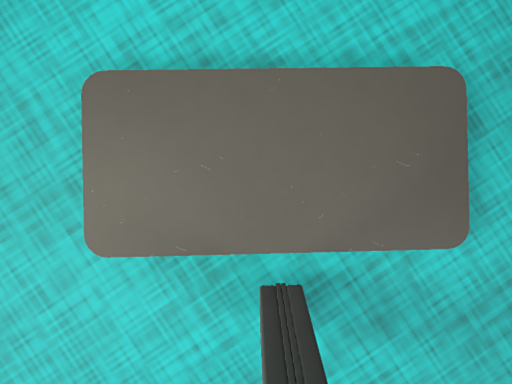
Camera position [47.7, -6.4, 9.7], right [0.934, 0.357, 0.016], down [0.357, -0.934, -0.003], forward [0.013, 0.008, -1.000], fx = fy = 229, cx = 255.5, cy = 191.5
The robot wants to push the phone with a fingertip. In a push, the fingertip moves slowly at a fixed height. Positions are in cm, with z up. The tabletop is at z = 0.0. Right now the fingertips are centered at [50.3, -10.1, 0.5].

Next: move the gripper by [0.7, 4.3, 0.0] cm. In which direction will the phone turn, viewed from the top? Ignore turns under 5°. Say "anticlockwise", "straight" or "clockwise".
anticlockwise
